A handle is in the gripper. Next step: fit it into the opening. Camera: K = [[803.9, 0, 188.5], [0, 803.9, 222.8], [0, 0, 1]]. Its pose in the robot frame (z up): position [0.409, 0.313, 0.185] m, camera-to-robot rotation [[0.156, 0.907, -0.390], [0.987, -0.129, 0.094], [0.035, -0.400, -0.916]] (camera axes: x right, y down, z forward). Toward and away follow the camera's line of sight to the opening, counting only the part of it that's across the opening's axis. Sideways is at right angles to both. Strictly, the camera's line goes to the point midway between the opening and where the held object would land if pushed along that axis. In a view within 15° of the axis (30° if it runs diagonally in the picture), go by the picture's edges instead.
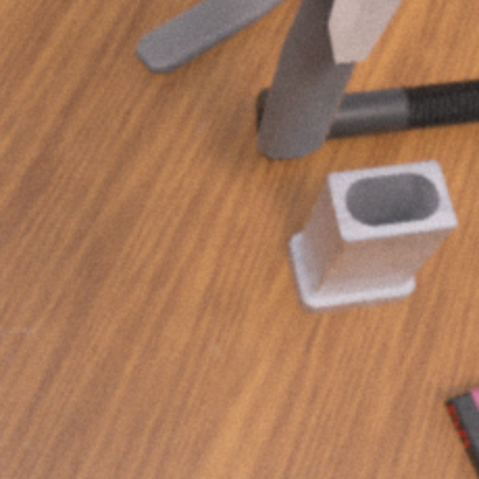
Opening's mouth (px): (392,199)
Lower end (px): (287,151)
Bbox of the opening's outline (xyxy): [344, 172, 439, 226]
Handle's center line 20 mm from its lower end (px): (305,98)
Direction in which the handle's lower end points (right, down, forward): [-0.05, 0.40, 0.91]
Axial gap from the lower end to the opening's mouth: 0.2 mm
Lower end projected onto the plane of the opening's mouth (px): (286,152)

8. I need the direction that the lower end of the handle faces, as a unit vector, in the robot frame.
[0.00, -0.02, -1.00]

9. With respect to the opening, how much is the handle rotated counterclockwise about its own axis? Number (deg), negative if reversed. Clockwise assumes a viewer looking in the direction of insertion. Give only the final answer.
-2

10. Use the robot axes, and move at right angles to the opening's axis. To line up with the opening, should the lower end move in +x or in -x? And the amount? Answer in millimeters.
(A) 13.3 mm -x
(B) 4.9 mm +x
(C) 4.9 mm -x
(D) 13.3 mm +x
D

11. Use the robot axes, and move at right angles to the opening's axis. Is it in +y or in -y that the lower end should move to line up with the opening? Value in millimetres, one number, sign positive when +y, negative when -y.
18.8

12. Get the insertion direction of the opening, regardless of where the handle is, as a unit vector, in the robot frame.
[0.00, 0.00, -1.00]

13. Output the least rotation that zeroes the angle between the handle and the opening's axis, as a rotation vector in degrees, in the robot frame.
[1, 0, 0]

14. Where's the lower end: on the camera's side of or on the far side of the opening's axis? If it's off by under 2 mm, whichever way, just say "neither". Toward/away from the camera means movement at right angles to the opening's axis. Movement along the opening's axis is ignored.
neither

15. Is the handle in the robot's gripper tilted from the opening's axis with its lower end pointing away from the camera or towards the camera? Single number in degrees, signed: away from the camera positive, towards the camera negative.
0
